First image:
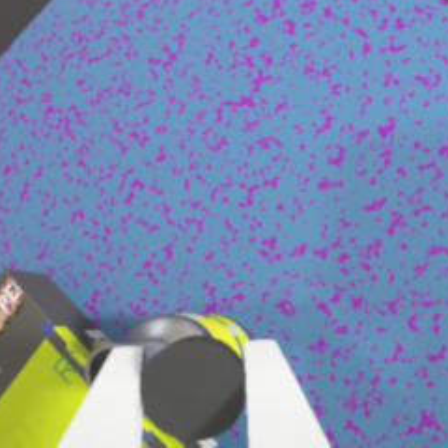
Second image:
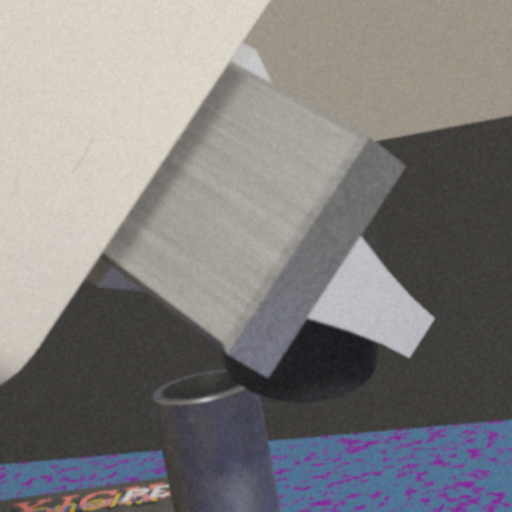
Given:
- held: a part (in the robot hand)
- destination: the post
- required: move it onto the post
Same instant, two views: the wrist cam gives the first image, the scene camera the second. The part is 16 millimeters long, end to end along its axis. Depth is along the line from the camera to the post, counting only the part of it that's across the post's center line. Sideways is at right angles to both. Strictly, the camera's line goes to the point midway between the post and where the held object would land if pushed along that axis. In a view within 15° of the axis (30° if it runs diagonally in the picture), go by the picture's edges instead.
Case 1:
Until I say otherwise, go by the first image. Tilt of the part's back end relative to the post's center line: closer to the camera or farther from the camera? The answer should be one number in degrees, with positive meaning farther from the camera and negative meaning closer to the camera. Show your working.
Leading end at (199, 380)
10 mm back along its center line: (195, 386)
If it were straight, that would be at (174, 384)
The difference has a component of 18.5 px closer to the camera
At about 5.1 px/mm, that's 18.5 / 5.1 = 3.6 mm
Its back end leans asin(3.6 / 10) = 21° that way, so its leading end points farther from the camera
=> -21
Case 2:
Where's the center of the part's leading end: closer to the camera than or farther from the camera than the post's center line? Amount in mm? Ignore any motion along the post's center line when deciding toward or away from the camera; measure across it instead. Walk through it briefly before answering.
The first image: leading end at (199, 380), post at (110, 373)
The second image: leading end at (299, 358), post at (203, 385)
Let g be the gap along the axis, d the offset away from the first image's camera, and s the offset downward in the first image
s ≈ 3.6 mm
In the first image it looks -16.4 mm out along the axis: 0.55 g + 0.84 d - 0.02 s = -16.4
In the second image it looks 0.8 mm out along the axis: 0.97 g + 0.2 d - 0.15 s = 0.8
Solving: g = 6.2 mm, d = -23.5 mm
=> Closer, 23.5 mm
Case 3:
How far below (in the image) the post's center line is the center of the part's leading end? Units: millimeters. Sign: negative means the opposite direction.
3.6
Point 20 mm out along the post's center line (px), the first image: (52, 376)
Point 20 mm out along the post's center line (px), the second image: (174, 231)
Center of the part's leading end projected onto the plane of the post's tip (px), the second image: (309, 410)
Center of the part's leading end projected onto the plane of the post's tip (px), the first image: (213, 377)
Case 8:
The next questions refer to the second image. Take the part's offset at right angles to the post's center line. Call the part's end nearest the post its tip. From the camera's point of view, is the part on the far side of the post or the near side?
The near side
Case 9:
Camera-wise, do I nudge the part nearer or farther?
farther
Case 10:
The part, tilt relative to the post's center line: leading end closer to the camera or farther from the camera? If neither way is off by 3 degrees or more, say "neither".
Farther
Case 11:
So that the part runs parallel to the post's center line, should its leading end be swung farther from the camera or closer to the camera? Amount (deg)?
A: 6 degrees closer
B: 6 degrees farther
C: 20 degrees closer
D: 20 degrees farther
C
